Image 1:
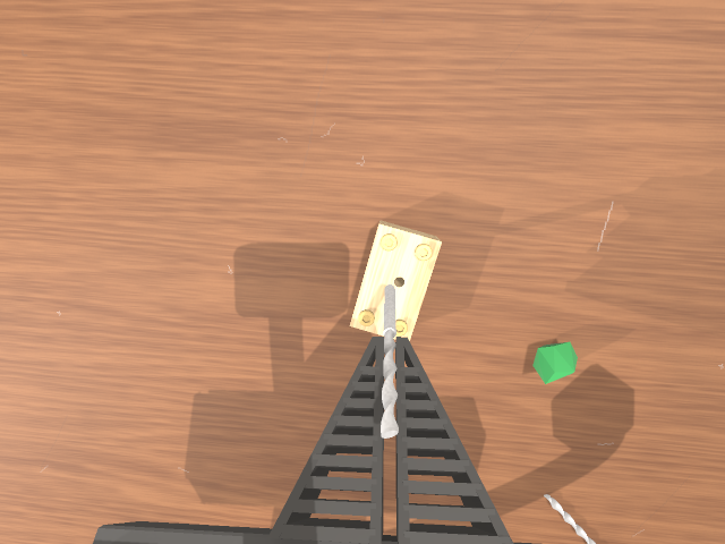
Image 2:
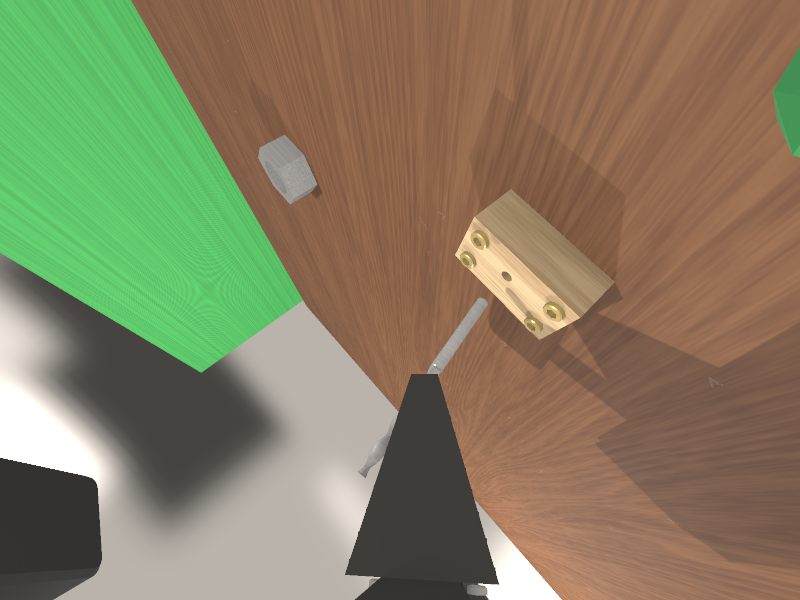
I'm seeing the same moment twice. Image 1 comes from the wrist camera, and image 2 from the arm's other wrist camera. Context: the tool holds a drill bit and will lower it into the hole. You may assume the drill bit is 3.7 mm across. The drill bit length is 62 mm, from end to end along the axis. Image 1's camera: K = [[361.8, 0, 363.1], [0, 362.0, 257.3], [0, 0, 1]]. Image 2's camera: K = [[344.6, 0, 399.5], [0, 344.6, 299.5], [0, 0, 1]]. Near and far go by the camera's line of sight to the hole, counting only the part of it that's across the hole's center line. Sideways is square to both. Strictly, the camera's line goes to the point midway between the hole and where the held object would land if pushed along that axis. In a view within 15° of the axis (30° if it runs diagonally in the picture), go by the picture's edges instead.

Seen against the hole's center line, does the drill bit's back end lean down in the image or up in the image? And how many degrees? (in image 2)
down, 12°
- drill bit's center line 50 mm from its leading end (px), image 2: (390, 434)
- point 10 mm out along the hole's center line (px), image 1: (400, 289)
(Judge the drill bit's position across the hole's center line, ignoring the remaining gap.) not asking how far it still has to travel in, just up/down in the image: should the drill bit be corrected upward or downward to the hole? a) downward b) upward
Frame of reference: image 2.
b
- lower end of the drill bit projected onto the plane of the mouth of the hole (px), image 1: (389, 281)
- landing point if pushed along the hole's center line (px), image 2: (504, 282)
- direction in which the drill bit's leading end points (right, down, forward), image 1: [0.07, -0.39, 0.92]
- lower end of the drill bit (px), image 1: (389, 288)
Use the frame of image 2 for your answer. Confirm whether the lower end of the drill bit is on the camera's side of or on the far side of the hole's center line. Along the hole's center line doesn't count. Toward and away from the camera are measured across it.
far side
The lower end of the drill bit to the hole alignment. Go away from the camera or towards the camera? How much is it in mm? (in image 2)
towards, 3.5 mm
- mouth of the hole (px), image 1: (399, 282)
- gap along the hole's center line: 10.2 mm
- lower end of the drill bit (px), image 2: (483, 300)
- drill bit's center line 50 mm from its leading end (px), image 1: (389, 390)
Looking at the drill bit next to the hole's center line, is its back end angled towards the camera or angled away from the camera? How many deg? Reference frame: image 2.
towards, 4°
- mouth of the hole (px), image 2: (506, 276)
